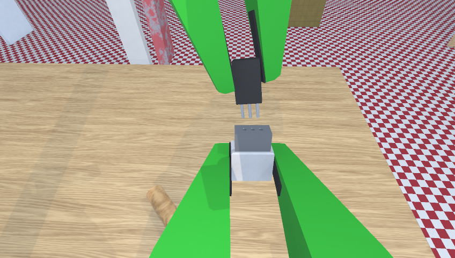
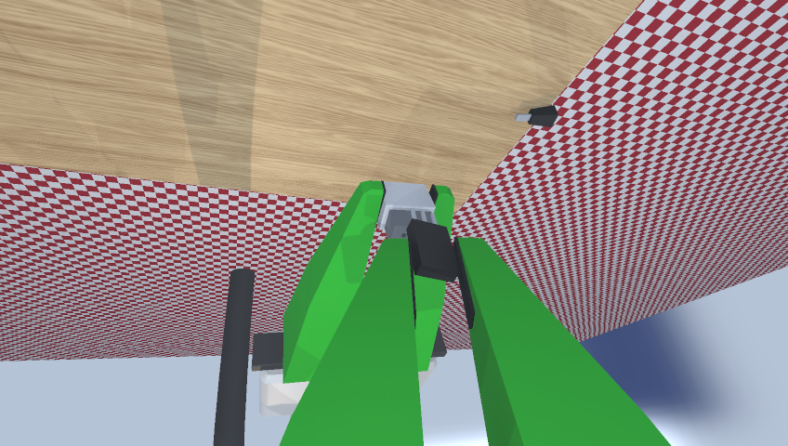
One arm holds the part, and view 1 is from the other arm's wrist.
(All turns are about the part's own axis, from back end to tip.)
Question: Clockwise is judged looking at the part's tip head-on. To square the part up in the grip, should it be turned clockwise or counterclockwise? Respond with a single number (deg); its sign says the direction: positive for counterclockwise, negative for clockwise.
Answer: -22
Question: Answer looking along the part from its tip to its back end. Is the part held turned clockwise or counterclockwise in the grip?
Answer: counterclockwise
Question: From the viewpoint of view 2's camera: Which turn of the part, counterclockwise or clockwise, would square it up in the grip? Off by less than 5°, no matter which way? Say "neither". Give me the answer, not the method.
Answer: counterclockwise
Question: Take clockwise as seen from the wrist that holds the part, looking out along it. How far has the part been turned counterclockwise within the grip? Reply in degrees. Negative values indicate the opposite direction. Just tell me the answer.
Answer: -22
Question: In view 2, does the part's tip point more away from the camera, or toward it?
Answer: away
